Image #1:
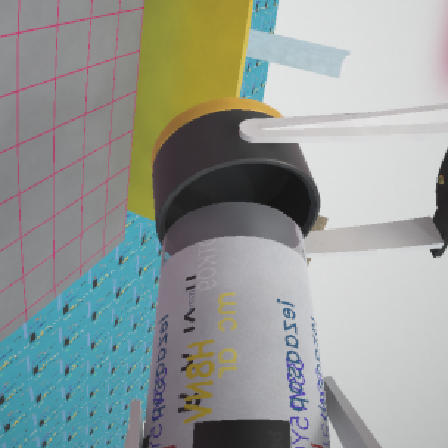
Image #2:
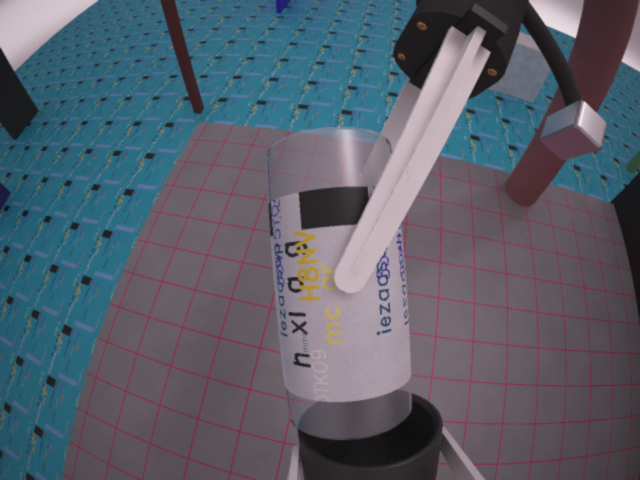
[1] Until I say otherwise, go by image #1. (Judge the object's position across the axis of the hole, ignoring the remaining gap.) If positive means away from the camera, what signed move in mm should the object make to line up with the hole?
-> -8.1 mm
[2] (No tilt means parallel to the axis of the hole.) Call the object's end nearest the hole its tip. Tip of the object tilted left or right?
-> Right
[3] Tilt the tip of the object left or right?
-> Left
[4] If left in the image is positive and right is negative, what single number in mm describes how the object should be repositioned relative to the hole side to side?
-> -5.1 mm
